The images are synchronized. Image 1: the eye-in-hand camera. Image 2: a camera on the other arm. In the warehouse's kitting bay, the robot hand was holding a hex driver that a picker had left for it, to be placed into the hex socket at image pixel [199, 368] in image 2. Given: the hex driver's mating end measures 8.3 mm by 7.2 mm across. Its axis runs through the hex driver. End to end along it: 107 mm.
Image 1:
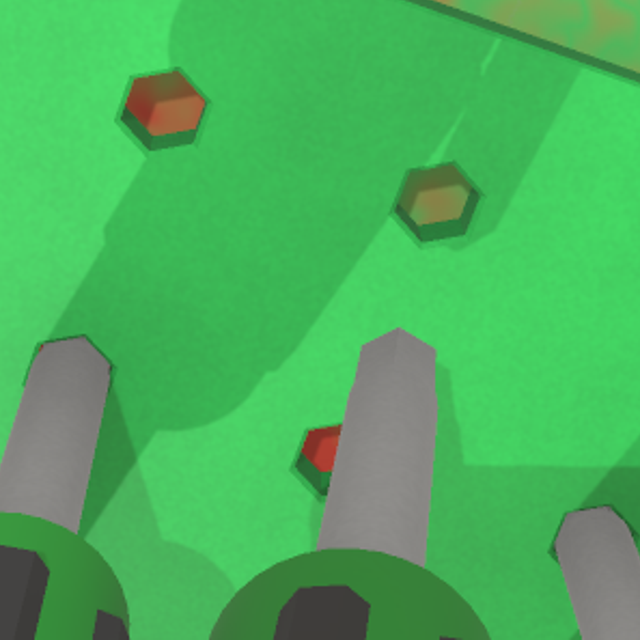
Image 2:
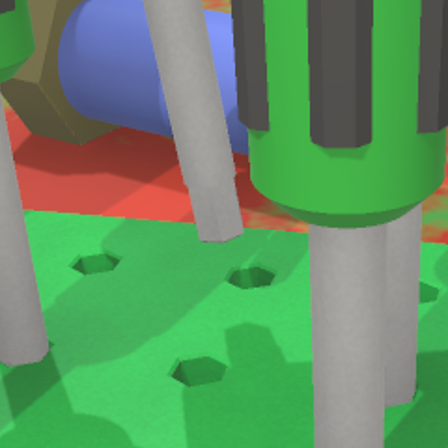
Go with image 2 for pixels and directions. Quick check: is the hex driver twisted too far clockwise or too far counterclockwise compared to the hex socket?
counterclockwise

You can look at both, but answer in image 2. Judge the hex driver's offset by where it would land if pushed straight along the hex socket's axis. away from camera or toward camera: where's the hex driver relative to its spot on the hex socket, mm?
away from camera, 17.3 mm

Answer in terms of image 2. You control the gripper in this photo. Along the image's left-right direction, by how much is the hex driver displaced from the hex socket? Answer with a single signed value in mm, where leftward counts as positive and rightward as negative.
-5.5 mm

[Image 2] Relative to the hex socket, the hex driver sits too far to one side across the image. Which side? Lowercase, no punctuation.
right

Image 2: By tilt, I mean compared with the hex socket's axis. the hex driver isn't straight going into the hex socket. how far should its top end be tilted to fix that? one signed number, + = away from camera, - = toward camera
-2°

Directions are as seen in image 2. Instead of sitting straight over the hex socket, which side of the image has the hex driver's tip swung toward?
Right

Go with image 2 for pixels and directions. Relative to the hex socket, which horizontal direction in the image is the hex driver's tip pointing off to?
Right

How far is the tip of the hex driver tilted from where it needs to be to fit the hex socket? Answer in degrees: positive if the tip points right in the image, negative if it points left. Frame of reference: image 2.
+7°
